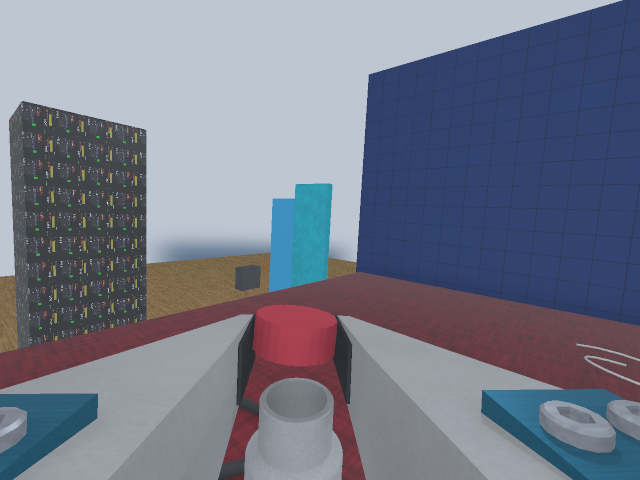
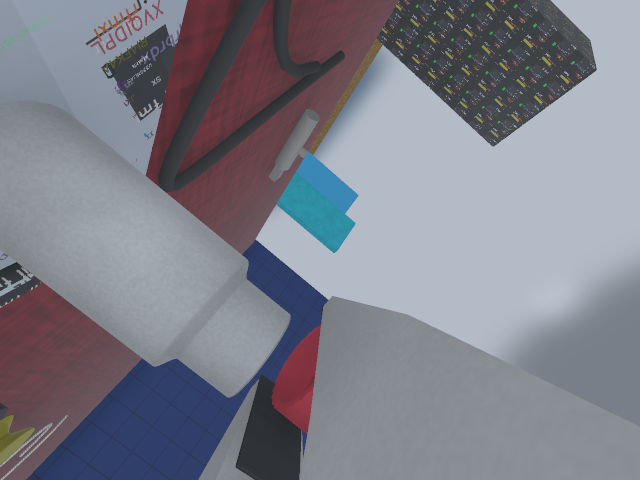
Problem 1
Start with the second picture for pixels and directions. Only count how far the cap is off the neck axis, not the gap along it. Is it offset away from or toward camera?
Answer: Away

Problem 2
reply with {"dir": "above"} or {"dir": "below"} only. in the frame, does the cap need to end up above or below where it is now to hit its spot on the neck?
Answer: {"dir": "below"}

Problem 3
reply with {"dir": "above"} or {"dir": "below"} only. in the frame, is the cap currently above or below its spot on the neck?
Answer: {"dir": "above"}

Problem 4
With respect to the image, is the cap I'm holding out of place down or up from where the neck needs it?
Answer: up

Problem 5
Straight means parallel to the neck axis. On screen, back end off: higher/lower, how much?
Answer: Lower, 2°

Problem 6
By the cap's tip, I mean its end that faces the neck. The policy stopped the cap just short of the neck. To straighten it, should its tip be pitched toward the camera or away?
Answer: Its tip should be pitched away from the camera.

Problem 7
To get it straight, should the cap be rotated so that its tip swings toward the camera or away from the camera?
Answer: Away from the camera

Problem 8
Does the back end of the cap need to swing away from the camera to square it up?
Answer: No
